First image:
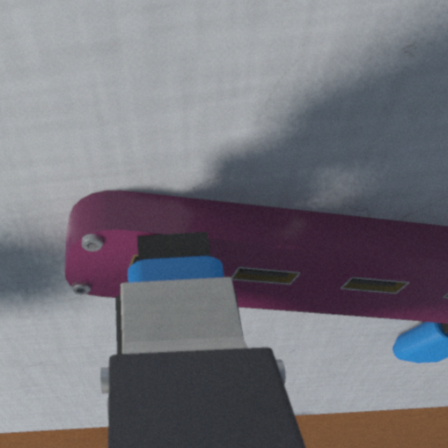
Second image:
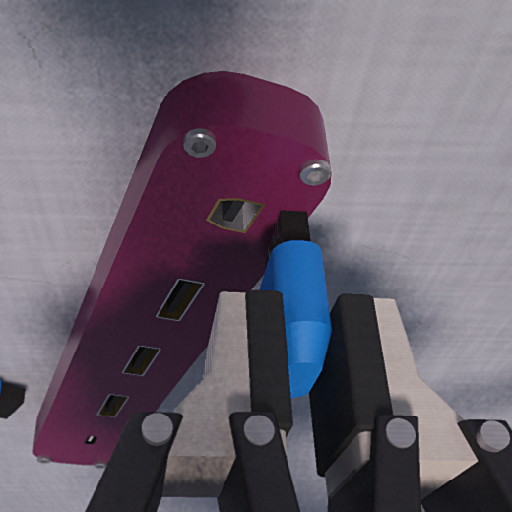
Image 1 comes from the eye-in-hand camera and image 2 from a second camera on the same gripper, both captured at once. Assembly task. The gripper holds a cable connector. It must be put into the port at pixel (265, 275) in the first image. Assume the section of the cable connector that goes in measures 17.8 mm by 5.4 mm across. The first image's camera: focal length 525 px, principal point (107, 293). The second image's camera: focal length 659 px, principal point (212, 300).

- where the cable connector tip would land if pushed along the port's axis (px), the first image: (171, 239)
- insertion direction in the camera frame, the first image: [-0.02, -0.86, 0.52]
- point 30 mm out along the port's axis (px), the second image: (177, 418)
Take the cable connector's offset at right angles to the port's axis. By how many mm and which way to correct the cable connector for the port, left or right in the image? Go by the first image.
23.1 mm right
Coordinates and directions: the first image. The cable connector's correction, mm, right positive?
23.1 mm
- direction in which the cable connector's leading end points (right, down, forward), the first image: [-0.02, -0.86, 0.52]
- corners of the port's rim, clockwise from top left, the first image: (239, 267), (298, 273), (289, 283), (231, 278)
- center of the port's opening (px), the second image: (179, 300)
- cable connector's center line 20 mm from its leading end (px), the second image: (292, 320)
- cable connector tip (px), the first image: (171, 239)
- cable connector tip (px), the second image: (284, 237)
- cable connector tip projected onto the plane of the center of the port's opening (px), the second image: (284, 236)
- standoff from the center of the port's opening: 0.2 mm
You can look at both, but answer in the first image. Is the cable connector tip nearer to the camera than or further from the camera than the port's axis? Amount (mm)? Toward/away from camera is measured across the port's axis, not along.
25.2 mm nearer
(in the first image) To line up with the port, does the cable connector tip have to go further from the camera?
yes
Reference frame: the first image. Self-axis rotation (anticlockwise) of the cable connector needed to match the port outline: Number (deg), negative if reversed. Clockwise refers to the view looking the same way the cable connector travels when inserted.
-14
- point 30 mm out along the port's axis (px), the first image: (285, 372)
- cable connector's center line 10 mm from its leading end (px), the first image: (174, 271)
